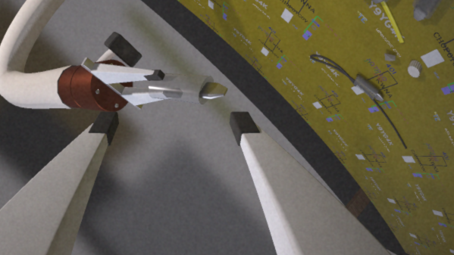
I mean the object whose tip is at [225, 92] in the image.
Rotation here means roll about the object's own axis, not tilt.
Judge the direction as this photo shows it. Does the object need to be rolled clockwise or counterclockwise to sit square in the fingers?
Counterclockwise
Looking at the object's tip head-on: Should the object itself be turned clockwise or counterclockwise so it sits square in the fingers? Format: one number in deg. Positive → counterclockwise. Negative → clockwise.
20.0
